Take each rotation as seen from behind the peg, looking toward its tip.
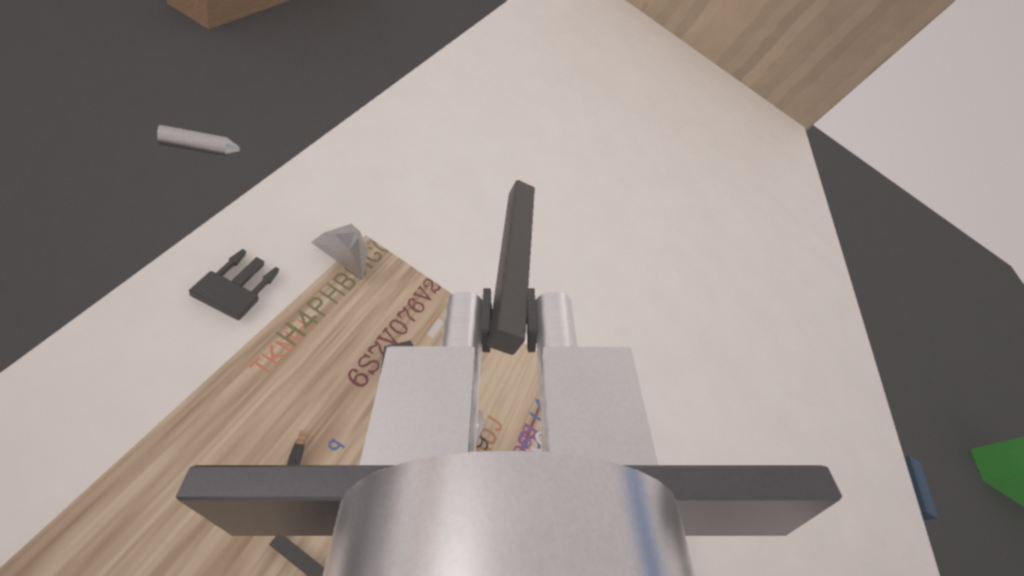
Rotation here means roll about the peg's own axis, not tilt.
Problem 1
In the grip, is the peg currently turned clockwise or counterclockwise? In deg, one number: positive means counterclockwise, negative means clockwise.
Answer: -25
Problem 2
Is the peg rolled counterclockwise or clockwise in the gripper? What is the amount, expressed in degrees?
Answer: clockwise, 25°
